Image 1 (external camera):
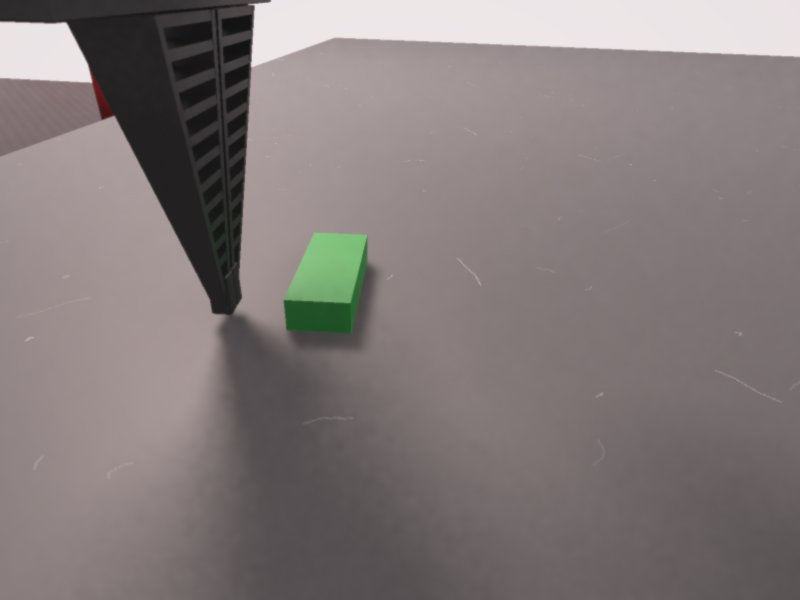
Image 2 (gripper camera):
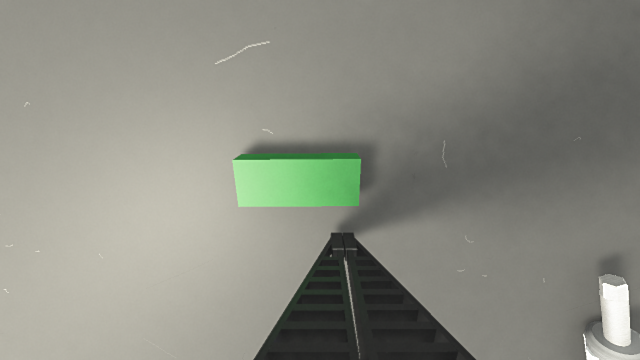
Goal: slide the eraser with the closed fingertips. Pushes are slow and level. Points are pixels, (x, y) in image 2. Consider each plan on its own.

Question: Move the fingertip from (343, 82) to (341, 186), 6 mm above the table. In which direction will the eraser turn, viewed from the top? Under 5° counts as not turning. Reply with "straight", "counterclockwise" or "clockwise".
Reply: clockwise

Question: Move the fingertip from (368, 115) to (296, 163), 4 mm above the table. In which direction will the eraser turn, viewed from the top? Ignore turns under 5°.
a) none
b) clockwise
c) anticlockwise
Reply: a

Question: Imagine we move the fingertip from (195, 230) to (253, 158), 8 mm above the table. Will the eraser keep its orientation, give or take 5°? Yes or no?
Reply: No

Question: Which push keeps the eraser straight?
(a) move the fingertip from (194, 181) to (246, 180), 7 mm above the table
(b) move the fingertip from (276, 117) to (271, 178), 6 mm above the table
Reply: (a)

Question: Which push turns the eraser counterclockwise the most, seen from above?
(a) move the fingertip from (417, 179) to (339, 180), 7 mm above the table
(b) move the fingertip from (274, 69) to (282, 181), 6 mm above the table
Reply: (b)

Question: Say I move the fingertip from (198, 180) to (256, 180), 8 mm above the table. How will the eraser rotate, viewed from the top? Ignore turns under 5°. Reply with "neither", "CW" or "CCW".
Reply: neither

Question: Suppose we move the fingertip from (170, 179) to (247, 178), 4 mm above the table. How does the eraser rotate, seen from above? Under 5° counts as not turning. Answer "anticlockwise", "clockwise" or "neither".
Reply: neither

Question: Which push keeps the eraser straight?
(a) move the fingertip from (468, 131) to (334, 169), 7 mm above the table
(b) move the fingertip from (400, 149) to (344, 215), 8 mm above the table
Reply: (a)

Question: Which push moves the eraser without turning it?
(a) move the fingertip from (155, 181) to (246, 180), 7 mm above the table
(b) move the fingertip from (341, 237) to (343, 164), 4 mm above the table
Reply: (a)
